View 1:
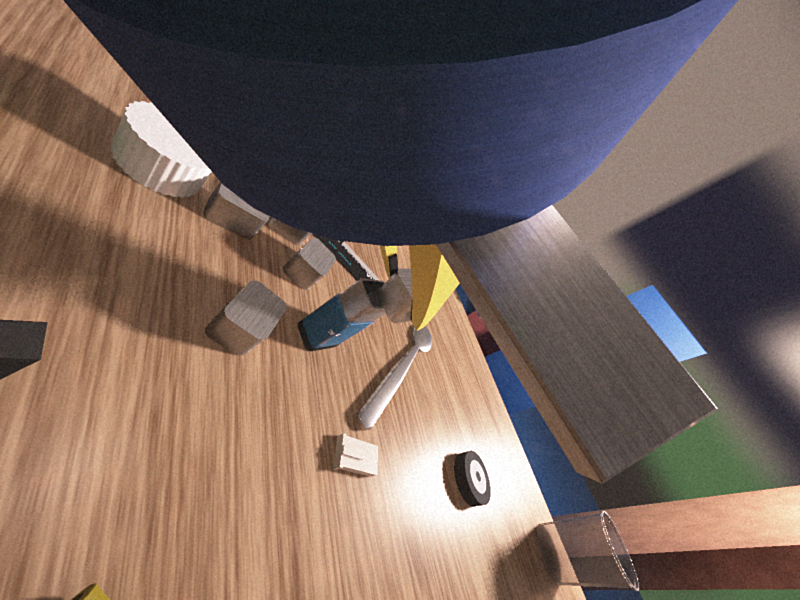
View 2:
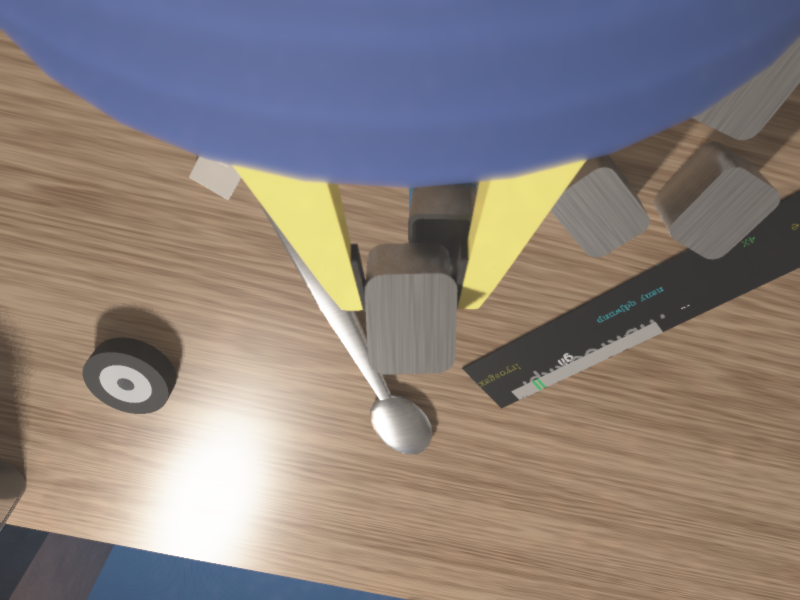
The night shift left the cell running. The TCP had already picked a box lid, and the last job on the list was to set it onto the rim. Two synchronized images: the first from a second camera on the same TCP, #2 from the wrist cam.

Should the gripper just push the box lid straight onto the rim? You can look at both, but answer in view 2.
No. Swing the box lid's tail end 5.1° left and 9.8° to the far side, pivoting on its leading end. Move the box lid 8.4 mm right and 10.8 mm to the near side. Then push it straight on.
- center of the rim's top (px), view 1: (378,293)
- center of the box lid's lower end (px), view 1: (398,305)
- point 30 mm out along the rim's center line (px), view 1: (420,265)
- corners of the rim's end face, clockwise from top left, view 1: (358,277), (385,281), (397,307), (371,308)
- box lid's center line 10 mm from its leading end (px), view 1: (409,295)
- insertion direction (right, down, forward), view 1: [-0.75, 0.47, 0.46]
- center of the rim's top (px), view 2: (442,254)
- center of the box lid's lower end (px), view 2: (408,290)
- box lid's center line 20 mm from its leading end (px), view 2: (411,325)
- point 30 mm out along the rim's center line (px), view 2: (439,322)
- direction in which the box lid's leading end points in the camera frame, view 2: [-0.02, -0.46, 0.89]
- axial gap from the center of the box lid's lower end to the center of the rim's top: 3.2 mm
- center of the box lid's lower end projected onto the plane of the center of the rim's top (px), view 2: (409,284)
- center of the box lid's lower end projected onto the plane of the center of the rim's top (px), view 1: (394,307)

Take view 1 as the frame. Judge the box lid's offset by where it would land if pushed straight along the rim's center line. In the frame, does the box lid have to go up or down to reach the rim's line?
It has to go up in the frame.

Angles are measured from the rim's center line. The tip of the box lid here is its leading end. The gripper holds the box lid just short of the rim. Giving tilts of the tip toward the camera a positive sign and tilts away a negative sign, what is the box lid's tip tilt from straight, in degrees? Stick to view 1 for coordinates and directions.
-7.2°

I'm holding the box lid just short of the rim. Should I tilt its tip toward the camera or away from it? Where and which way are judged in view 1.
Toward the camera.
